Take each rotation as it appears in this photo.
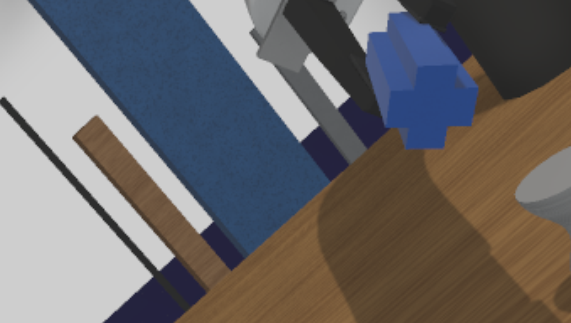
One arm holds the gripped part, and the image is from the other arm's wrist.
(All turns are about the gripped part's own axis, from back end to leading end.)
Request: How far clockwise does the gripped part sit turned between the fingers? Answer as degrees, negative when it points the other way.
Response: -25.4
